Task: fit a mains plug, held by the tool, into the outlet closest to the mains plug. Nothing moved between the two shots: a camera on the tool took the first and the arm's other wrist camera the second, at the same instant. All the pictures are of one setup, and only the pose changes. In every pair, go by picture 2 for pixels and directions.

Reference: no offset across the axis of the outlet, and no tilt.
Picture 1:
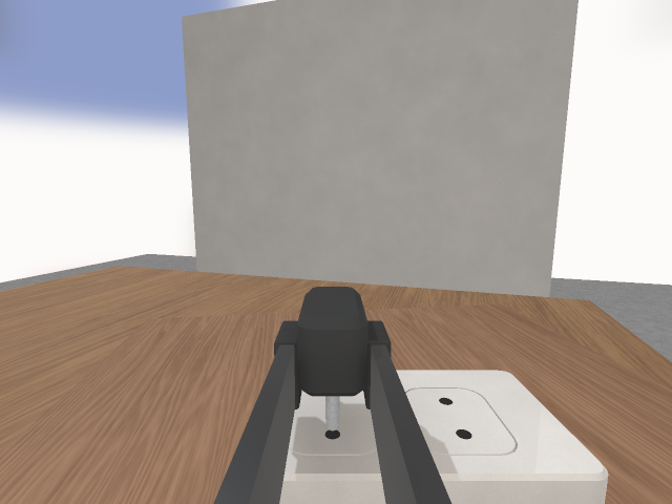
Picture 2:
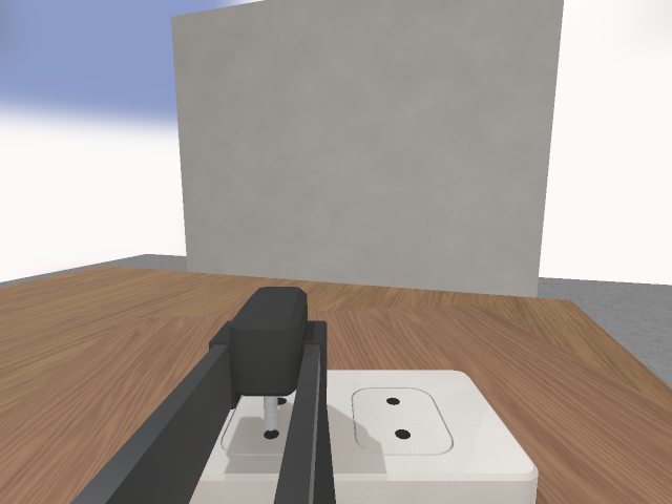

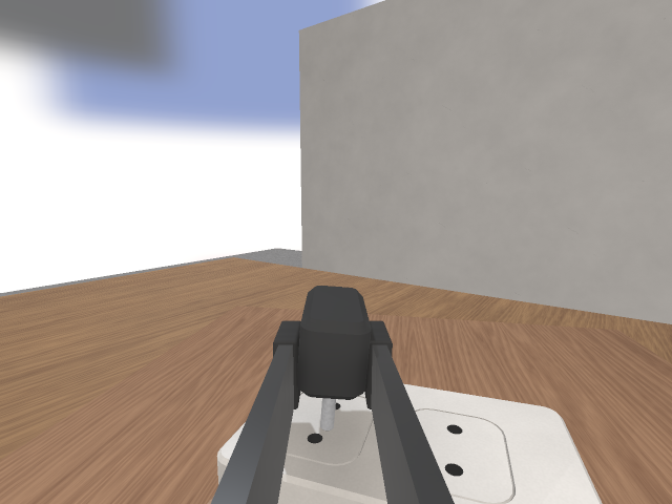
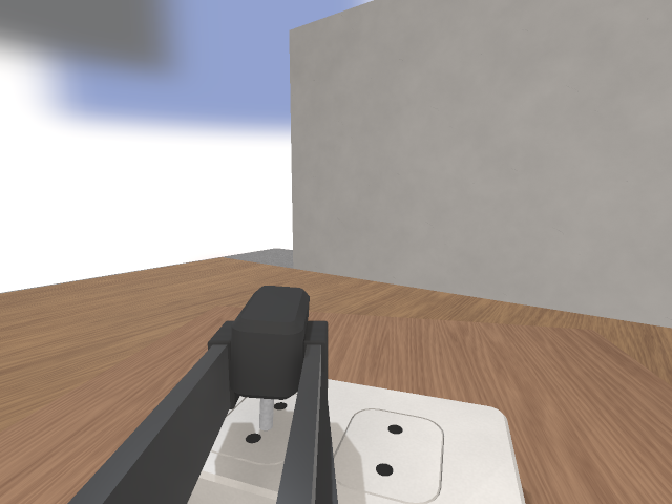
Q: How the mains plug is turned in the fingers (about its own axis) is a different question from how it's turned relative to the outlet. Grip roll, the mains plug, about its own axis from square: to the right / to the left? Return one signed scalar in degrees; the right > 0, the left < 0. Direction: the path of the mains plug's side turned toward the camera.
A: 0
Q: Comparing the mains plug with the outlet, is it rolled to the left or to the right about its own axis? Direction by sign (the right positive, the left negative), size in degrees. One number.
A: 19
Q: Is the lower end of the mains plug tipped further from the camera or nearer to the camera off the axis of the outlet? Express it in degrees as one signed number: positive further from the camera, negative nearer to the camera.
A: 3
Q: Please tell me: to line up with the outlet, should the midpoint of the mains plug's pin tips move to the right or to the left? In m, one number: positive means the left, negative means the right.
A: 0.0011
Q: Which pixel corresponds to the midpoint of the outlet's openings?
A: (267, 421)
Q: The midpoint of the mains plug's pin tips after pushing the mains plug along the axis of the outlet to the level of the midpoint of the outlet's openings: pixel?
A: (271, 417)
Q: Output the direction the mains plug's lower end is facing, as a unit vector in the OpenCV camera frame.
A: [-0.08, 0.98, 0.19]

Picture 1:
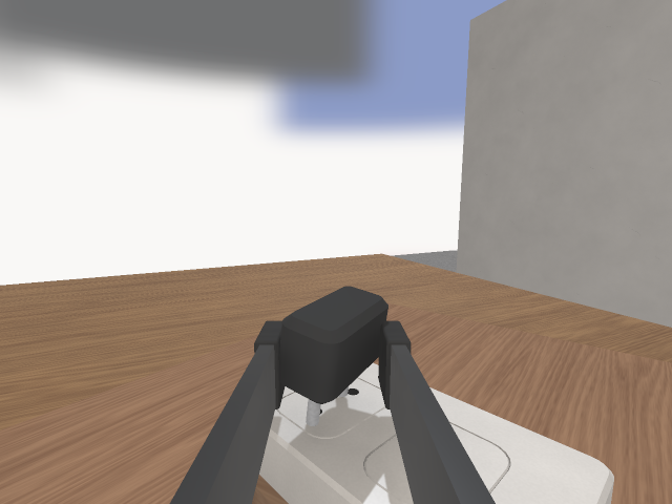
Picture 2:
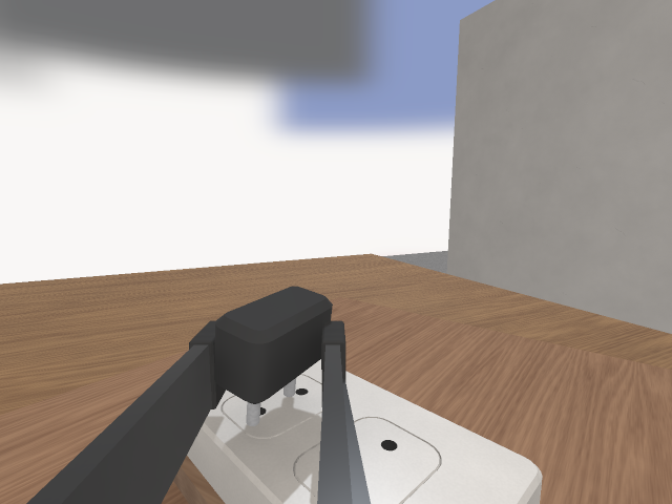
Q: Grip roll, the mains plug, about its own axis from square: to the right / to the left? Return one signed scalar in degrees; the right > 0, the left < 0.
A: -32
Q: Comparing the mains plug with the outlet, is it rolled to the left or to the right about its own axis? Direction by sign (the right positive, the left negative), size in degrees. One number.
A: 15
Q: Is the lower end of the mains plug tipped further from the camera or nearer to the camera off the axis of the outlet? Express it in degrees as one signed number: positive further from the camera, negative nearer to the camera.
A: 8
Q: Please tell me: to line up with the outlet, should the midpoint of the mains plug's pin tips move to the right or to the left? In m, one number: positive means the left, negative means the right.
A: -0.0034
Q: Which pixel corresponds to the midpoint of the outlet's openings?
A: (281, 401)
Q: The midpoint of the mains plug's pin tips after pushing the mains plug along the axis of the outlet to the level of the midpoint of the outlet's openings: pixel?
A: (272, 409)
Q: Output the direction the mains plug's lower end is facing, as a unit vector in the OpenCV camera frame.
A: [-0.11, 0.95, 0.28]

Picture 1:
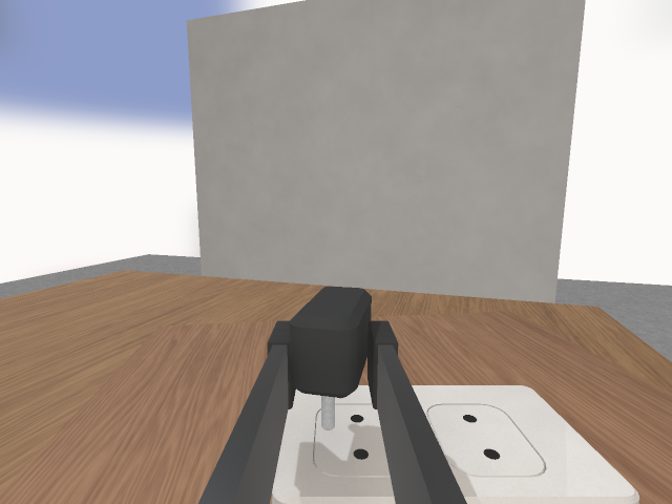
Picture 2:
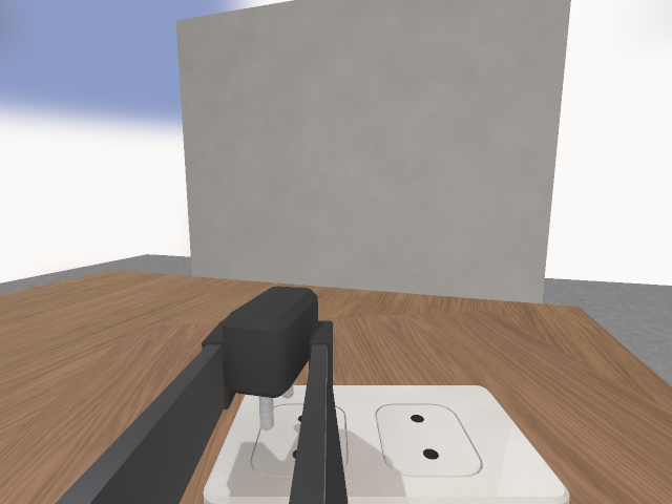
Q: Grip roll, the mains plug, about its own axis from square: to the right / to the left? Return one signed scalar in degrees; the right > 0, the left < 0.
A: -13
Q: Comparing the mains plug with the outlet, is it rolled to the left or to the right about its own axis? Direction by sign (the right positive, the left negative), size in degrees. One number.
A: -13
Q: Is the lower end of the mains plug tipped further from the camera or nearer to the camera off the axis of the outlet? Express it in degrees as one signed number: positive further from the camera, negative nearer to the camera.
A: 0
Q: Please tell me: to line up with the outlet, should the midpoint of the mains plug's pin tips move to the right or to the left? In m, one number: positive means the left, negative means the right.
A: -0.0082
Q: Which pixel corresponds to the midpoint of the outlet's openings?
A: (302, 435)
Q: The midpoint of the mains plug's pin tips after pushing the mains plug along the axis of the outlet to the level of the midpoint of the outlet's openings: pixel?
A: (278, 433)
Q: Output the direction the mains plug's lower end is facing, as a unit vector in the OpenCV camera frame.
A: [0.00, 0.99, 0.16]

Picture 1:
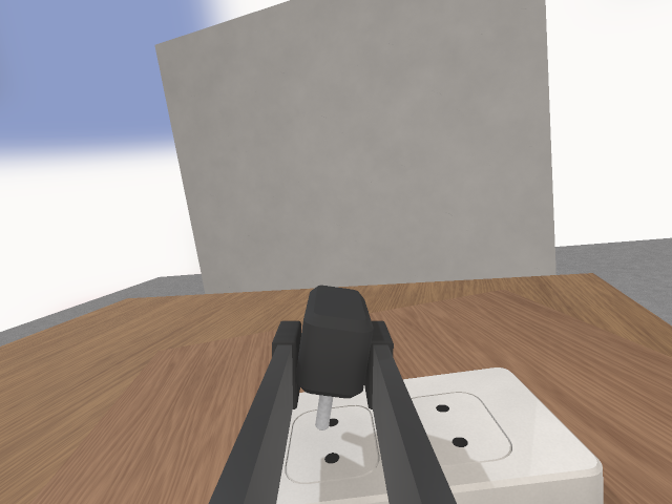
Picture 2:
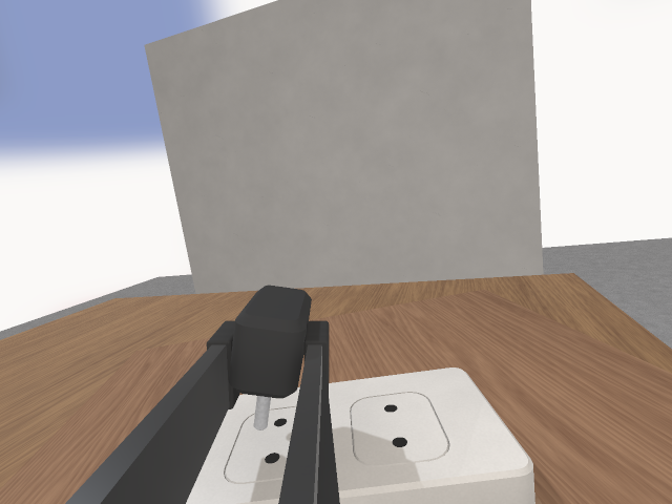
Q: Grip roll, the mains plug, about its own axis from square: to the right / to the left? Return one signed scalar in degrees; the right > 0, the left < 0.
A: 0
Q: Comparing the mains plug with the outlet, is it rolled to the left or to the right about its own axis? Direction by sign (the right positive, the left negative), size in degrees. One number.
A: 0
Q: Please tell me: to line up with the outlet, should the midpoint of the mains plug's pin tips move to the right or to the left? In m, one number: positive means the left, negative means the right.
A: -0.0019
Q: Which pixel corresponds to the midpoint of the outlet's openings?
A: (276, 438)
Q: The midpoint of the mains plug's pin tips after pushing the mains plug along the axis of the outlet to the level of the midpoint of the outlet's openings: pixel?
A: (271, 442)
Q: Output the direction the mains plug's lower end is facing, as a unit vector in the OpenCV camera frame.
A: [-0.14, 0.98, 0.16]
